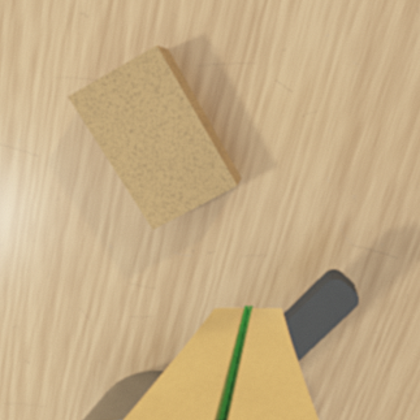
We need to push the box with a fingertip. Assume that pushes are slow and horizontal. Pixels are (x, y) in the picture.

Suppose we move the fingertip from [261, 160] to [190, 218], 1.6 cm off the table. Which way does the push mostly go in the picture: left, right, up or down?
left

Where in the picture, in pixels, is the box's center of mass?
[160, 140]

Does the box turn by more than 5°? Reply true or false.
true
